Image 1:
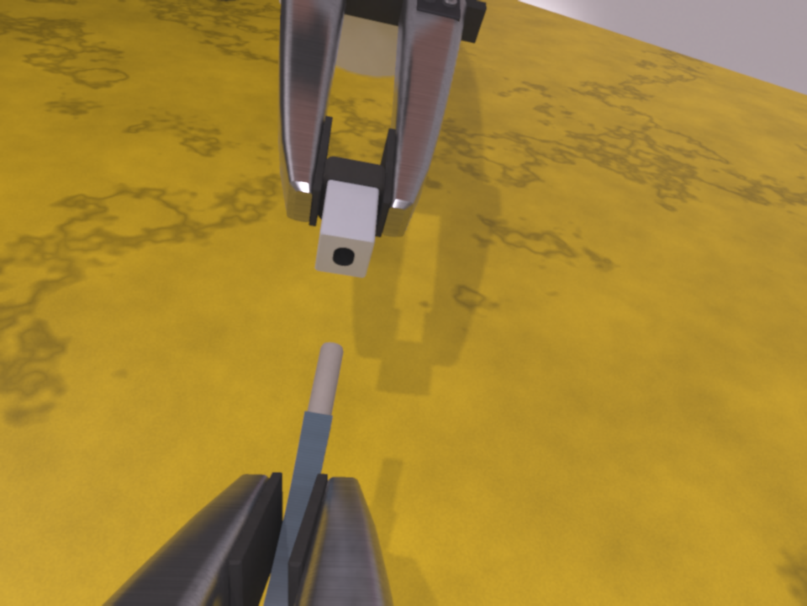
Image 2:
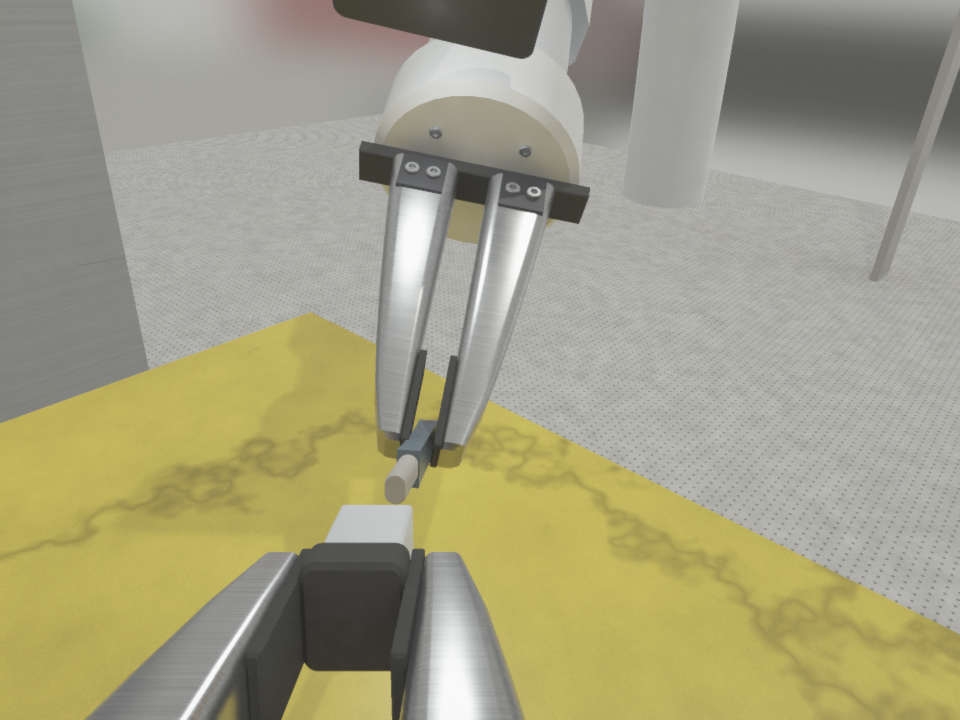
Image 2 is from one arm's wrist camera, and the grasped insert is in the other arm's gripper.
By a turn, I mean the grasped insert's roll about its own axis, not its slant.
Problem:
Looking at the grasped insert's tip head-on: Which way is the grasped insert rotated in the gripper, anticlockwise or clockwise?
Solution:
anticlockwise
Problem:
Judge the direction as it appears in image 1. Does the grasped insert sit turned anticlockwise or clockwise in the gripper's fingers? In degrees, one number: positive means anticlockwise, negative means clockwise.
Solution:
-8
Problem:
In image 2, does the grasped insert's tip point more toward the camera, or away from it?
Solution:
toward
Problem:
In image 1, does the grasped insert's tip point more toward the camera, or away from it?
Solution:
away
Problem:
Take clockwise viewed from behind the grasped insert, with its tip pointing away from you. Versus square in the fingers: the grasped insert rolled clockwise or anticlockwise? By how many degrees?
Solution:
clockwise, 8°
